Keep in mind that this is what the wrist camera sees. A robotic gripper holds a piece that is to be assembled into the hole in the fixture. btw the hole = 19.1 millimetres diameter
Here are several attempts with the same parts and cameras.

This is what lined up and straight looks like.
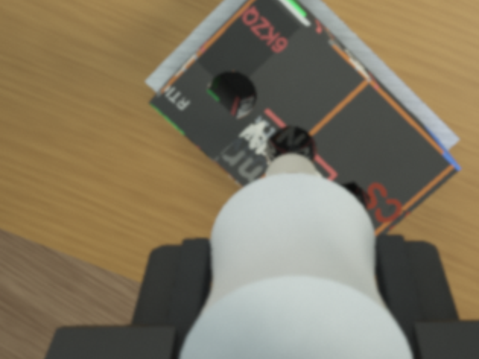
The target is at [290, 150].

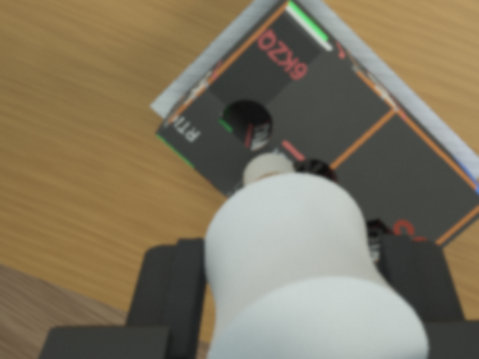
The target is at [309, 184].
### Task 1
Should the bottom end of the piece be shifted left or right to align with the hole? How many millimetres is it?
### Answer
Right, 14 mm
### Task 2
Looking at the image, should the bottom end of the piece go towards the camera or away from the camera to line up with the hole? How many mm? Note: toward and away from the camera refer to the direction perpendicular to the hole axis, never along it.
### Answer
Away, 6 mm
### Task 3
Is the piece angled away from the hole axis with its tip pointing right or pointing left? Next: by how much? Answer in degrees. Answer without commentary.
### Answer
Left, 9°
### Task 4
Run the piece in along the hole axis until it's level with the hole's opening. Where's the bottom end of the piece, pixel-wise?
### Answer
[267, 169]

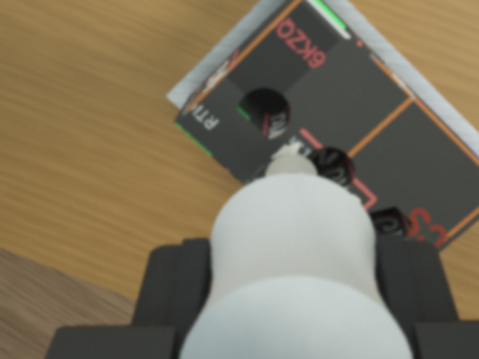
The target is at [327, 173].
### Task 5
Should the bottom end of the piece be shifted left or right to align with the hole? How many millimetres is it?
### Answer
Right, 12 mm
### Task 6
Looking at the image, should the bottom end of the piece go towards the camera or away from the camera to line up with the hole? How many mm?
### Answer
Away, 3 mm
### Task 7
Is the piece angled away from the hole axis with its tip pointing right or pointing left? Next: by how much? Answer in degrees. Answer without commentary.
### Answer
0°
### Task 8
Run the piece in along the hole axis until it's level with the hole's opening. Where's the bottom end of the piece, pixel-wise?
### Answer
[291, 168]

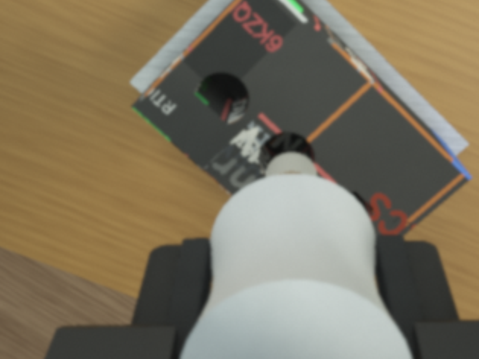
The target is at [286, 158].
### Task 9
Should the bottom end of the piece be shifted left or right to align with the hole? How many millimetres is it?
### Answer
Left, 1 mm
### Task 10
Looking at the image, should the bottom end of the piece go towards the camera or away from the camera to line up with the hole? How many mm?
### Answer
Towards, 3 mm
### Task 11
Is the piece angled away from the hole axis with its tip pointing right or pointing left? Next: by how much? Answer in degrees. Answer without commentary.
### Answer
0°
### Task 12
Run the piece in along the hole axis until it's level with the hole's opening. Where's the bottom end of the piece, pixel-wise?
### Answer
[291, 166]

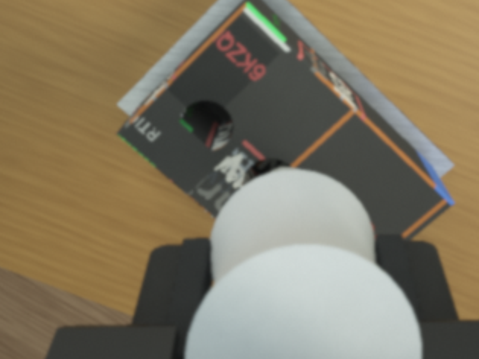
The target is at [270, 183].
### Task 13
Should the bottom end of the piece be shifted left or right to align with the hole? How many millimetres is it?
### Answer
Left, 5 mm
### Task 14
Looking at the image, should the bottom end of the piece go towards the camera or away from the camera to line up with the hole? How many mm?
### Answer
Away, 1 mm
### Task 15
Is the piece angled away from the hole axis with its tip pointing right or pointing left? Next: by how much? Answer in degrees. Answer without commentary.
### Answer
Left, 2°
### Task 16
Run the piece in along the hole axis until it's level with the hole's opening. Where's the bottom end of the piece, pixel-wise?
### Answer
[285, 182]

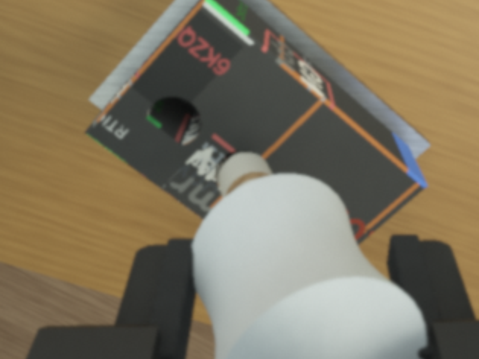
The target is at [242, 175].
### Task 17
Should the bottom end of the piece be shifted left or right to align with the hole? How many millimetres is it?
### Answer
Right, 1 mm
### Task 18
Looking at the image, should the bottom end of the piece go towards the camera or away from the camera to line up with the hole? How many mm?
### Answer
Away, 4 mm
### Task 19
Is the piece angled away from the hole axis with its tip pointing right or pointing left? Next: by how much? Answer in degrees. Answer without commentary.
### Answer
Left, 16°
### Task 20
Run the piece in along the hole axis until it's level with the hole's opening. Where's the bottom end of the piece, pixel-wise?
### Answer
[242, 163]

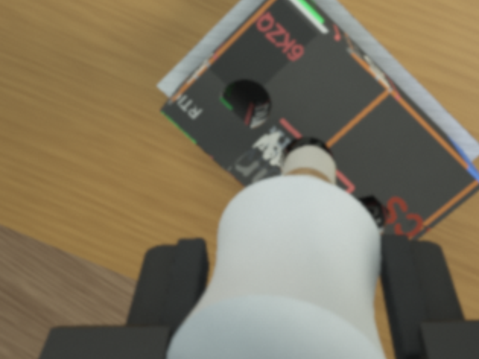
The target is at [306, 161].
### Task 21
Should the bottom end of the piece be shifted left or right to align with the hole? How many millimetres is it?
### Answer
Left, 1 mm
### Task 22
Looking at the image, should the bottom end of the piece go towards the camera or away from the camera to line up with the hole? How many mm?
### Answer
Away, 4 mm
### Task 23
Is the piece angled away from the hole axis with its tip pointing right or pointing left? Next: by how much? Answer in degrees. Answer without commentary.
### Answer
Right, 5°
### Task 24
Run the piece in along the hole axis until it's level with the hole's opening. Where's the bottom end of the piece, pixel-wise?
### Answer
[310, 150]

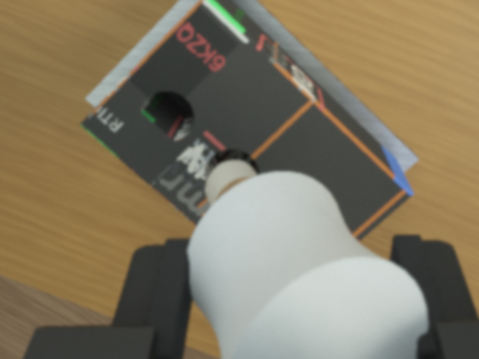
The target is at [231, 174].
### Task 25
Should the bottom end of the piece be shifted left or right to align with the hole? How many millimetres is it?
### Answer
Right, 1 mm
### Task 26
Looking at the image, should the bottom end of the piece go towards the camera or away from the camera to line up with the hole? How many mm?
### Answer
Away, 2 mm
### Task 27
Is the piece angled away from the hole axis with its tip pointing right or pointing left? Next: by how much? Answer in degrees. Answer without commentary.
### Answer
Left, 21°
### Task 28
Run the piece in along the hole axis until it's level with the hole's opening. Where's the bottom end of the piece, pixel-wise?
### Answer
[230, 167]
